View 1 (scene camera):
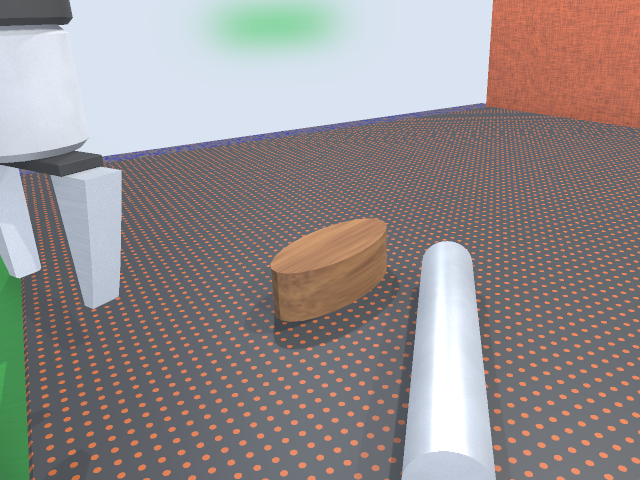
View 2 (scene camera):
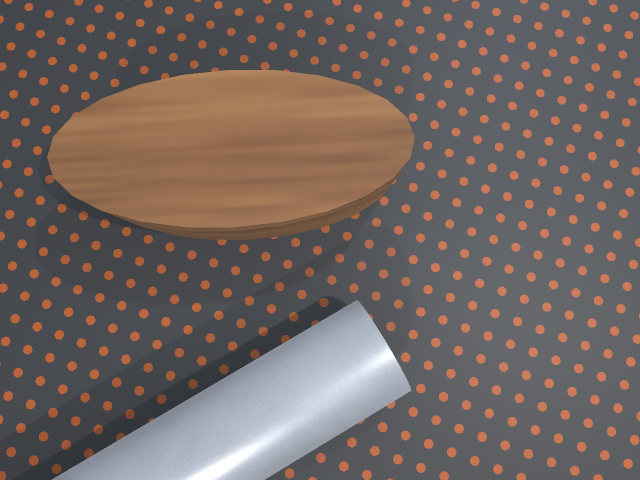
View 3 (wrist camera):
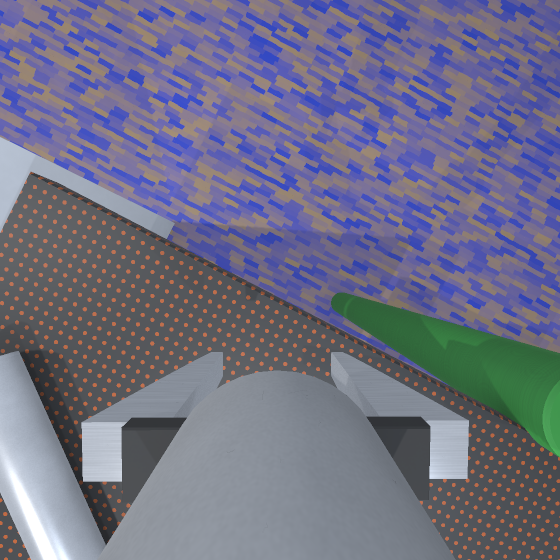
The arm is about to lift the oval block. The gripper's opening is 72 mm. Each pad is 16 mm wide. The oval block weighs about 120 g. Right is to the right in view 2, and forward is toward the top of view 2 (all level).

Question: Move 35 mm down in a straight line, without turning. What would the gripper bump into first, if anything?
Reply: Nothing
